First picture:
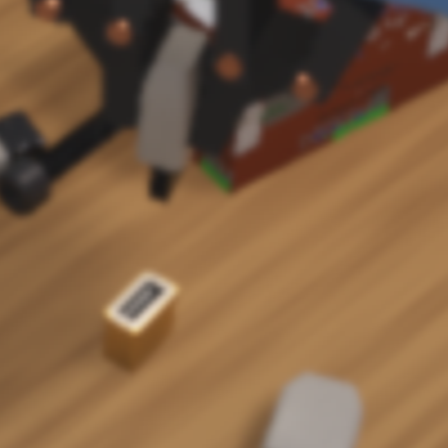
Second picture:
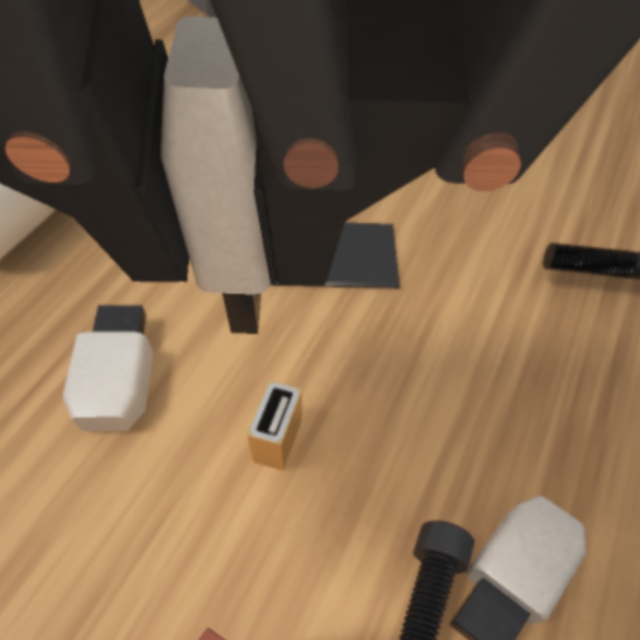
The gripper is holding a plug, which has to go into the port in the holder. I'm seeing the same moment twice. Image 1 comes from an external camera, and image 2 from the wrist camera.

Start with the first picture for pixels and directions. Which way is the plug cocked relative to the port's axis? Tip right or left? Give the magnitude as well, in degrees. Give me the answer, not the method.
Left, 0.7°
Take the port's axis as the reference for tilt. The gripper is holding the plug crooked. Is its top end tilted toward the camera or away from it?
away
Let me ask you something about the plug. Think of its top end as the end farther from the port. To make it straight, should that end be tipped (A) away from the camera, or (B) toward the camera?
B
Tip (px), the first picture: [166, 183]
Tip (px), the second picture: [247, 305]
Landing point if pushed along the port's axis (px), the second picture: [263, 416]
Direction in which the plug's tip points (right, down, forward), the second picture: [-0.05, 0.42, 0.91]
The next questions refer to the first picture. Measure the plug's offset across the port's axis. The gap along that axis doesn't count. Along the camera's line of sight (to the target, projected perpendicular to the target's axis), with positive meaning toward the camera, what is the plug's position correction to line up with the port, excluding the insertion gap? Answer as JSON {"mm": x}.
{"mm": 1}
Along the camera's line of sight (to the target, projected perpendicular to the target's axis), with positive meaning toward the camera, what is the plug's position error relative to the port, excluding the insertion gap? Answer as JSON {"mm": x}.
{"mm": -1}
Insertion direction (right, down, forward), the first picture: [-0.03, 0.70, 0.71]
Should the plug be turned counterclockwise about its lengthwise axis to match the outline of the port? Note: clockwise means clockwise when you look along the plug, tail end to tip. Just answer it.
No
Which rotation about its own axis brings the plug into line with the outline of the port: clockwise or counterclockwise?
Clockwise
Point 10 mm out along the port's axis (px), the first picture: [144, 269]
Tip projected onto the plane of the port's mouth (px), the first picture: [155, 300]
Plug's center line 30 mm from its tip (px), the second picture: [217, 119]
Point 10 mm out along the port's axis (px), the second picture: [272, 386]
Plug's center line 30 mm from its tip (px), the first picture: [178, 73]
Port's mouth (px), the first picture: [141, 301]
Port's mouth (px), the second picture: [274, 411]
